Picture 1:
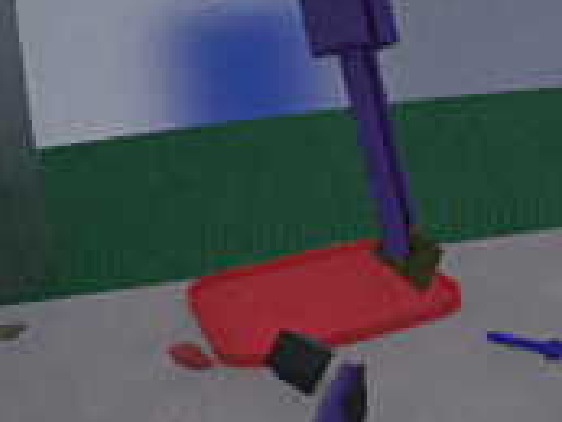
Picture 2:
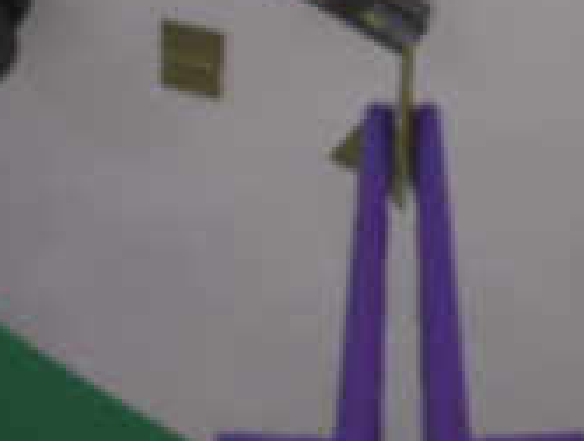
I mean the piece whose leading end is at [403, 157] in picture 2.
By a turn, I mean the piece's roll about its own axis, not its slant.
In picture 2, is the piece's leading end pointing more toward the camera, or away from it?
Away
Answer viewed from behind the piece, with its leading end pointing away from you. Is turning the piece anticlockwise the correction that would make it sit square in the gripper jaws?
Yes
